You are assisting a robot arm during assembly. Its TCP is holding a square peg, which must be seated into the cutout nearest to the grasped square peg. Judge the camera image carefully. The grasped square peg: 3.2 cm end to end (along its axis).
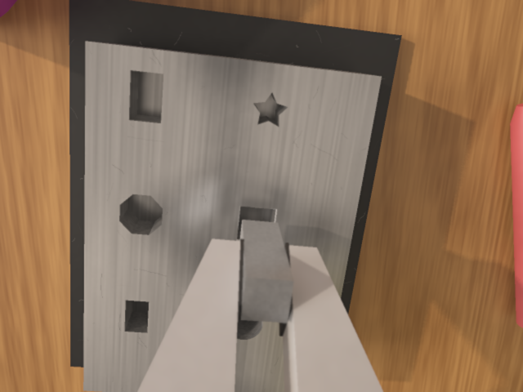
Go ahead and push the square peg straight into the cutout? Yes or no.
Yes. It's lined up and straight, so slide it straight in.
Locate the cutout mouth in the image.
x=256, y=224
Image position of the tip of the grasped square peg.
x=258, y=237
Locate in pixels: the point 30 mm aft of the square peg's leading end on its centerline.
x=266, y=295
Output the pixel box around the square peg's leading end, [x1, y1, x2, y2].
[238, 219, 277, 255]
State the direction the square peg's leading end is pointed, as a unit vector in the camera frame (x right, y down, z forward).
[-0.06, -0.29, 0.95]
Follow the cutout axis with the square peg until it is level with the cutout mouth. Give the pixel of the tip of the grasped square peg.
x=256, y=225
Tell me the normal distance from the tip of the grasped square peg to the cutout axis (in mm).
0.1 mm
